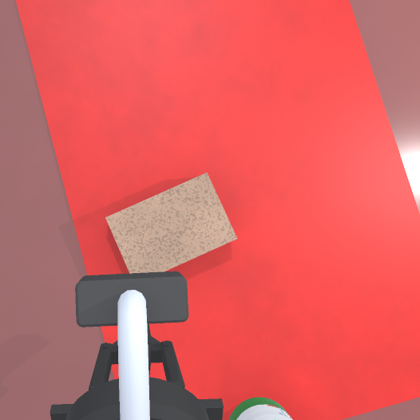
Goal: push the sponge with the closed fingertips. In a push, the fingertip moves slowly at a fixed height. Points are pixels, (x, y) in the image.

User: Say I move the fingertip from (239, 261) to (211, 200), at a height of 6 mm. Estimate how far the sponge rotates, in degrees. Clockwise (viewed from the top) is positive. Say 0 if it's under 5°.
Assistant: -34

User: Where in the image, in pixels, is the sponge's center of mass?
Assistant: (170, 227)

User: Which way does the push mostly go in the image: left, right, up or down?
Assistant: up
